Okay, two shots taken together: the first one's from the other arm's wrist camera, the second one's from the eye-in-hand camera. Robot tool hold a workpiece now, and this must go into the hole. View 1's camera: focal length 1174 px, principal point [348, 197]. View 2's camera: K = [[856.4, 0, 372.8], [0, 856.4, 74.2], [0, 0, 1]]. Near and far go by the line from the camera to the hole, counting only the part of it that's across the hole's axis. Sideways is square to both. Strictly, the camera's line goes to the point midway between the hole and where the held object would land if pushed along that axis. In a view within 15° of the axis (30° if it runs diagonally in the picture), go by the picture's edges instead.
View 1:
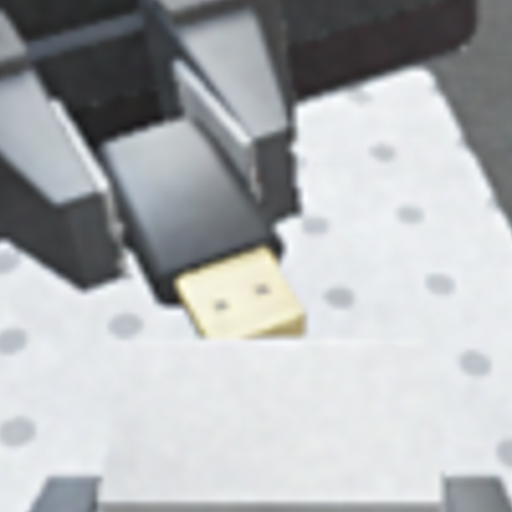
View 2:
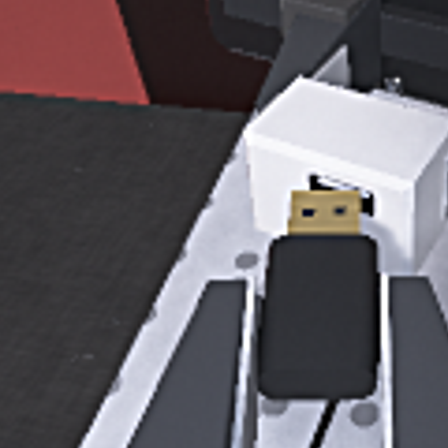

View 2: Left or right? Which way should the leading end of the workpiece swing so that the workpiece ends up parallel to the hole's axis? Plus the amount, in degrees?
right, 23.6°

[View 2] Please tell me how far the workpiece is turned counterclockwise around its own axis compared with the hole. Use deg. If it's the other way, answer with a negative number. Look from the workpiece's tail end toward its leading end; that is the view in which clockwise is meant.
0.0

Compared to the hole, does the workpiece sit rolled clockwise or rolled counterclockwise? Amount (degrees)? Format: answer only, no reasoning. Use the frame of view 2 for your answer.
0.0°
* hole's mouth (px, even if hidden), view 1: [248, 365]
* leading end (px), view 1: [262, 343]
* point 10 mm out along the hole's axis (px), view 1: [253, 298]
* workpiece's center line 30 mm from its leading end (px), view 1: [170, 184]
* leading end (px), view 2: [326, 198]
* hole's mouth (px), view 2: [341, 194]
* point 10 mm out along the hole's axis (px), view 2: [313, 229]
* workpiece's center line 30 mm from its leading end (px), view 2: [319, 339]
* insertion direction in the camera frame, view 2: [0.44, -0.49, 0.75]
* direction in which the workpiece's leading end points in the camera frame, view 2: [-0.01, -0.56, 0.83]
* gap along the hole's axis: 2.8 mm
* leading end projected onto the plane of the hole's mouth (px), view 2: [333, 189]
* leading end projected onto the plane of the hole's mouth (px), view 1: [260, 362]

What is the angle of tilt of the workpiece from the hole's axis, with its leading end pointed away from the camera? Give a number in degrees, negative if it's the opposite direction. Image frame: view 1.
-3.9

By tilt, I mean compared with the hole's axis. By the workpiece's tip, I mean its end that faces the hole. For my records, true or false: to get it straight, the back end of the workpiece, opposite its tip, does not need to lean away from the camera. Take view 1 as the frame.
True
